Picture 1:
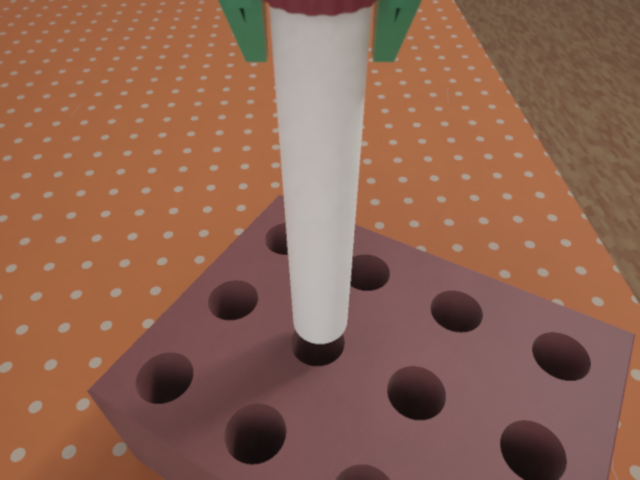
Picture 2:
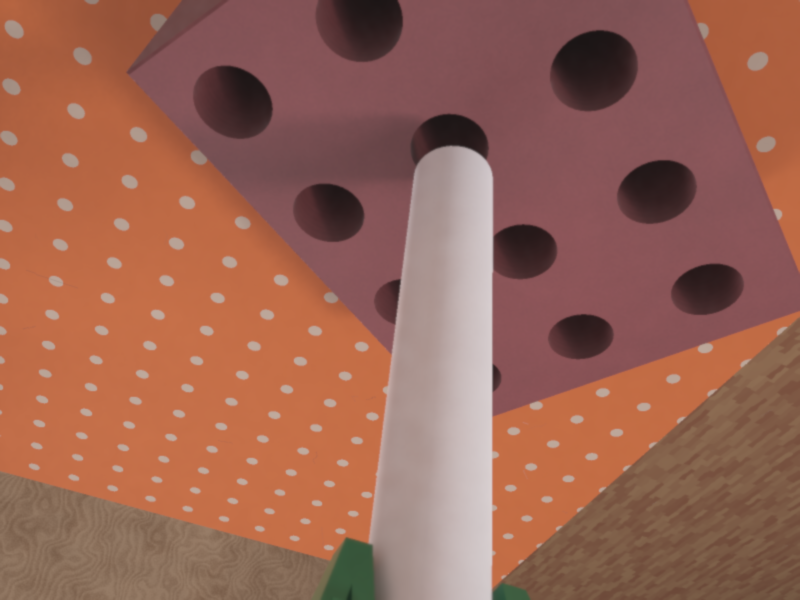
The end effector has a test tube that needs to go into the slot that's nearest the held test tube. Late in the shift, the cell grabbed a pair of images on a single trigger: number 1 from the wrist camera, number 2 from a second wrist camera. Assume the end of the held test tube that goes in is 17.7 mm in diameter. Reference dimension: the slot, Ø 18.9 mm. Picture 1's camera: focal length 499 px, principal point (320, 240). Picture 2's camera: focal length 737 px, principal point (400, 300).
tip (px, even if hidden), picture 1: (320, 321)
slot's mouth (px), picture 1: (317, 342)
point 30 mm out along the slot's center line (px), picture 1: (316, 288)
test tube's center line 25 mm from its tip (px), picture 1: (320, 276)
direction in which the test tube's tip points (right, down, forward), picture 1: [0.00, 0.65, 0.76]
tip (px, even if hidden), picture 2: (453, 176)
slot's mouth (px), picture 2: (449, 149)
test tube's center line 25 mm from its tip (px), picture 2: (448, 249)
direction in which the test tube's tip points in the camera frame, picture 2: [0.09, -0.72, 0.69]
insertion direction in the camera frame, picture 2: [0.07, -0.67, 0.73]
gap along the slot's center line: 11.9 mm
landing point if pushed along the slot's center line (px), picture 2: (454, 149)
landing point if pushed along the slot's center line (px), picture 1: (320, 340)
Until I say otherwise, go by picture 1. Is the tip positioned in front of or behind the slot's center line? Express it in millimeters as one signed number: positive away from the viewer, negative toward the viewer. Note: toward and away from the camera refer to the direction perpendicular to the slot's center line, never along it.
0.6
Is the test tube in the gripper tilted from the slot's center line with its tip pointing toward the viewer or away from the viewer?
away
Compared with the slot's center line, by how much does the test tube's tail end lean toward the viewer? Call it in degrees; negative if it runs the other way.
3
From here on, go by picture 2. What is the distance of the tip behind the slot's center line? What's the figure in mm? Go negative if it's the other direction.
-0.1
